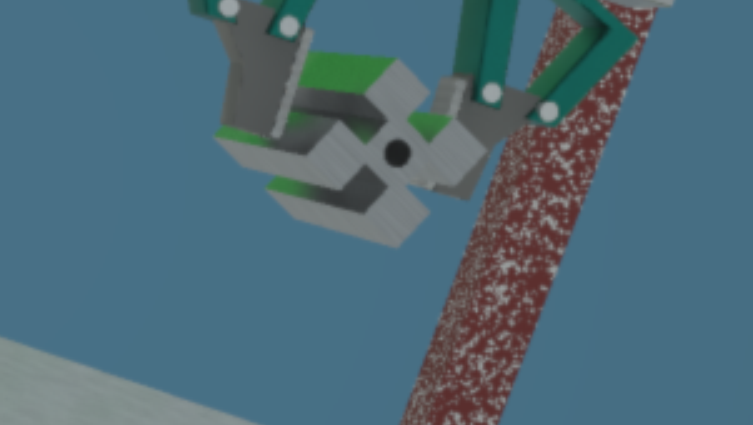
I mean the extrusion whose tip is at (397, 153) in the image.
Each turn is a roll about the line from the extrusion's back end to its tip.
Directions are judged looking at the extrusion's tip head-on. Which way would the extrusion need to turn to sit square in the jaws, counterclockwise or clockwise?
Counterclockwise

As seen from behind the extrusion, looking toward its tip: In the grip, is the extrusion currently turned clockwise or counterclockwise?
Counterclockwise
